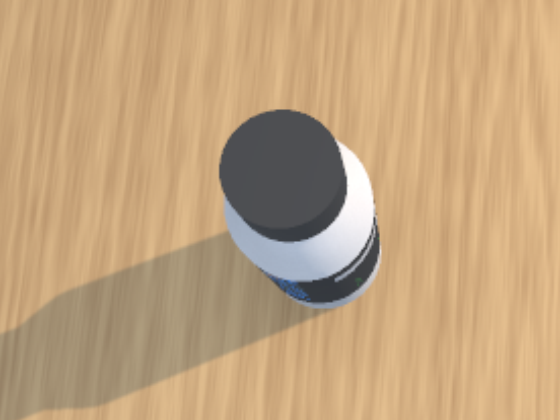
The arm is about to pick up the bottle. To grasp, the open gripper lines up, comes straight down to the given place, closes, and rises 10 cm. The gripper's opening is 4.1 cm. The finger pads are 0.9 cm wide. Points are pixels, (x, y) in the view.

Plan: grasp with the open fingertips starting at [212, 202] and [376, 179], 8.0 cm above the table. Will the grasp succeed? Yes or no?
Yes
